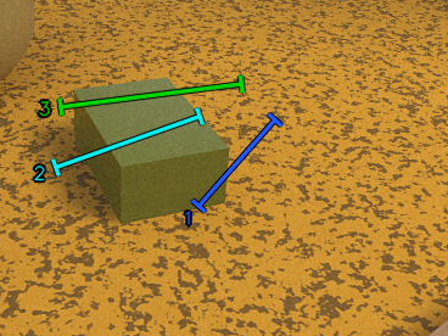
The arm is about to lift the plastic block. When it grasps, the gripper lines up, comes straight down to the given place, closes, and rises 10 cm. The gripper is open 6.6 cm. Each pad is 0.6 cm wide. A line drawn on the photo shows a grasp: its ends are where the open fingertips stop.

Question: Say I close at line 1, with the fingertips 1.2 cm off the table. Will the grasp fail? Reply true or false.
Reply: true
